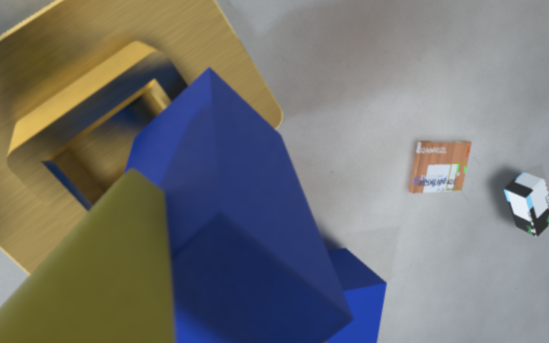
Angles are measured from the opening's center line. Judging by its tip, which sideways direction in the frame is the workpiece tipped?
Right

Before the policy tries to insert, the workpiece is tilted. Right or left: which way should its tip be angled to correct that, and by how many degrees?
Left, 17 degrees

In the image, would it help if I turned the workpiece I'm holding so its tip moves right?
No

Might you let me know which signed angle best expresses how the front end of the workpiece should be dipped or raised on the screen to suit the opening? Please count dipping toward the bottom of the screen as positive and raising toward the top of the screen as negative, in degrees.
+8°

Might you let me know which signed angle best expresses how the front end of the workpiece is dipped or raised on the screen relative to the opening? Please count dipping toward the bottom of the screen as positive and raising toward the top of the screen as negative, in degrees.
-8°

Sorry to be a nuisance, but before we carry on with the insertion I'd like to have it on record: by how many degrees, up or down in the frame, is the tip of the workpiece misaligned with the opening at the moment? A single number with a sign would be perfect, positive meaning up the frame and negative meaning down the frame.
+8°

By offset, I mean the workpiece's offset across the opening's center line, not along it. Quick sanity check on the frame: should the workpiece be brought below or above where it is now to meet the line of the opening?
Below

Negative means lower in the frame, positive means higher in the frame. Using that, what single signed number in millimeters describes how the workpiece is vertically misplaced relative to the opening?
+7.9 mm

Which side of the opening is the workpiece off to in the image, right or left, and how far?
Right, 17.2 mm

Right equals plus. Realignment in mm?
-17.2 mm

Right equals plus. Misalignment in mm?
17.2 mm

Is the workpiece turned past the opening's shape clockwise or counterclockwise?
counterclockwise

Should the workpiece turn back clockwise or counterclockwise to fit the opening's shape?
clockwise
